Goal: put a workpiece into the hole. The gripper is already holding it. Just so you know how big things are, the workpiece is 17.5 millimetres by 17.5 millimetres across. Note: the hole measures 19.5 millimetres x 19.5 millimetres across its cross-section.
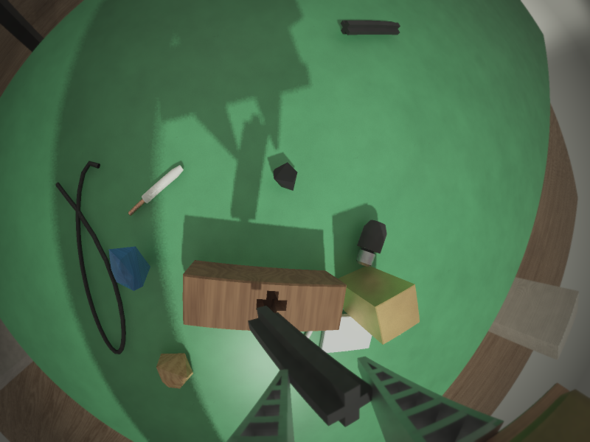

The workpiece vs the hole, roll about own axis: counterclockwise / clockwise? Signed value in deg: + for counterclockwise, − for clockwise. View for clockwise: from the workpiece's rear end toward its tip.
14
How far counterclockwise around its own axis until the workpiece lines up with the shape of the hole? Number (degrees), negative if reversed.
-14
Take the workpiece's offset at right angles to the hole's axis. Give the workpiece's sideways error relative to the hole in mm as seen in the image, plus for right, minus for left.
-7 mm
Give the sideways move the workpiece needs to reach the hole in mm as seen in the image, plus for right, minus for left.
+7 mm
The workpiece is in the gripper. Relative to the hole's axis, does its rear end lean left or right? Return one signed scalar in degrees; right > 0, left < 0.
13
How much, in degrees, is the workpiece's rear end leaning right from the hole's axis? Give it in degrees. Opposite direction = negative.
13
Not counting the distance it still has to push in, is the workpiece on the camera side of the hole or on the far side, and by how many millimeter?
On the camera side, 2 mm.
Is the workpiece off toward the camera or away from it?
toward
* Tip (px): (264, 321)
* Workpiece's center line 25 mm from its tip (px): (282, 341)
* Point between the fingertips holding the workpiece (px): (323, 368)
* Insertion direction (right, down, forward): [-0.24, -0.02, 0.97]
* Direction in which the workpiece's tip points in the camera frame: [-0.46, 0.00, 0.89]
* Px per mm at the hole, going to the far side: 1.4
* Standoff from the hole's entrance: 23 mm
